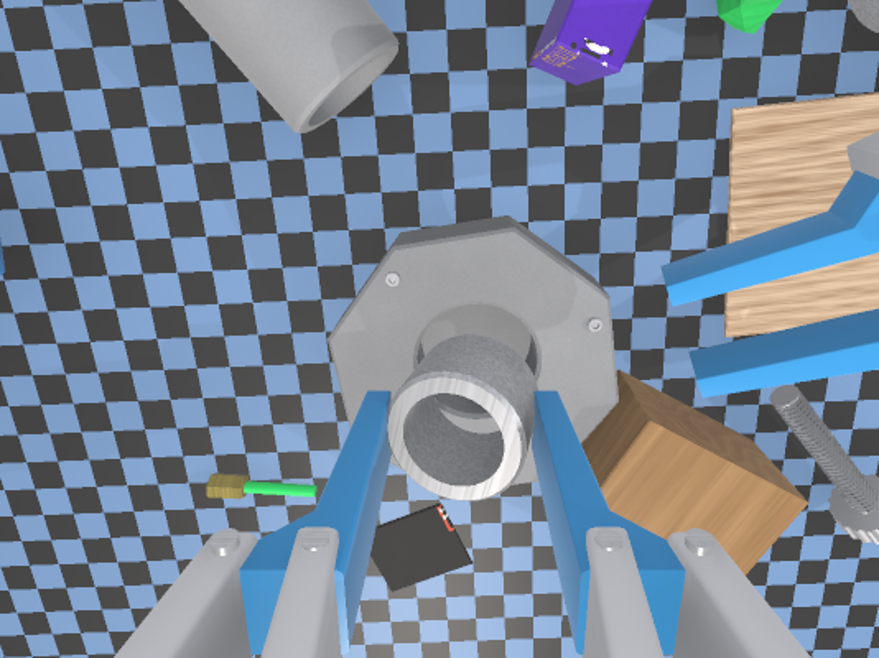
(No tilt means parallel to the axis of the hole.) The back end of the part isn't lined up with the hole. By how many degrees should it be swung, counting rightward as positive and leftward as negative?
+15°
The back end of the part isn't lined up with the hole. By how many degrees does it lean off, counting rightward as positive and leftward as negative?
-15°
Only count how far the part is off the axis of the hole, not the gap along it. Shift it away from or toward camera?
Toward
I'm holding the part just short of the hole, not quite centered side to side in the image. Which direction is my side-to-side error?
Leftward.
